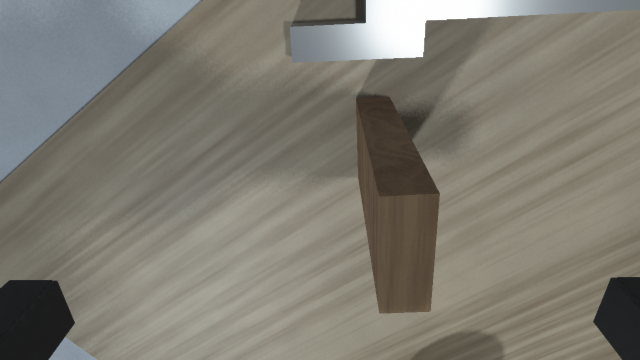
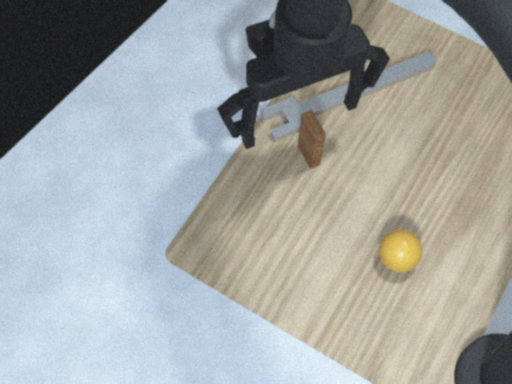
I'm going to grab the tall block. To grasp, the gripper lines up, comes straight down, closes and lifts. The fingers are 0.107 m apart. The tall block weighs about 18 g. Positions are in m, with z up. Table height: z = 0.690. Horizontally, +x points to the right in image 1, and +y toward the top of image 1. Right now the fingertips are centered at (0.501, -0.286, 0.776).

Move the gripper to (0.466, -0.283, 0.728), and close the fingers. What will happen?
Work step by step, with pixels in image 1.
Open fingertips: (42, 178) and (390, 174)
Their height above the table: 0.038 m
Way in: a finger hits the tall block at (419, 223).
Answer: A finger hits the tall block on the way in.

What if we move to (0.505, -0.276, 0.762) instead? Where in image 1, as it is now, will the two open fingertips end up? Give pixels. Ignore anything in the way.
(110, 220) and (596, 216)
